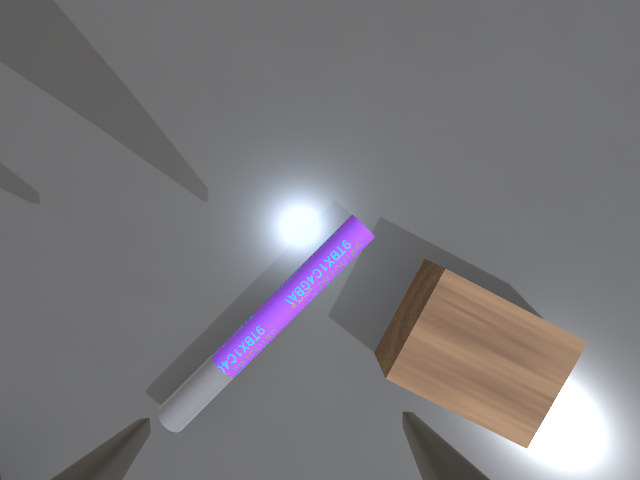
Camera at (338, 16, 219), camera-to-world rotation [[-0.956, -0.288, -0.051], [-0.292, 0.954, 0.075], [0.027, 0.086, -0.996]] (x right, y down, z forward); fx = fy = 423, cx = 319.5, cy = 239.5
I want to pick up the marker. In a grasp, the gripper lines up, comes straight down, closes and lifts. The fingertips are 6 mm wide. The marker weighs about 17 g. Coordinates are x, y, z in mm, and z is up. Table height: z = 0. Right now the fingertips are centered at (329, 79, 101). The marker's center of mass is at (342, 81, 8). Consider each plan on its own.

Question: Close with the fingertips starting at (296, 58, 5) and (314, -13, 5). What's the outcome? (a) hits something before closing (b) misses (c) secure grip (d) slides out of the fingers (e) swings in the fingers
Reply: d

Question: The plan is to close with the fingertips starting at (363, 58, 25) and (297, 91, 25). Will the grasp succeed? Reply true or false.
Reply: false

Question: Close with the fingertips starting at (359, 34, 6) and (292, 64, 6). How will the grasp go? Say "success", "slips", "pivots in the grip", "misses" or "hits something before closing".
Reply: success

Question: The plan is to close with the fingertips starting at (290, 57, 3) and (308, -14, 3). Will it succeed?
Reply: No.

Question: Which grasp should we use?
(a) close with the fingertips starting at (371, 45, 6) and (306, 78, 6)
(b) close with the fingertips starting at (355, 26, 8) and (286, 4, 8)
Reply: (a)

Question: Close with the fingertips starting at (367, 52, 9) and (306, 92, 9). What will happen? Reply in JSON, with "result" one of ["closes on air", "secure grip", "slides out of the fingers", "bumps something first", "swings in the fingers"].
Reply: {"result": "secure grip"}

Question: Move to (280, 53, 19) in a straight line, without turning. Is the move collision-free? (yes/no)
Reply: no
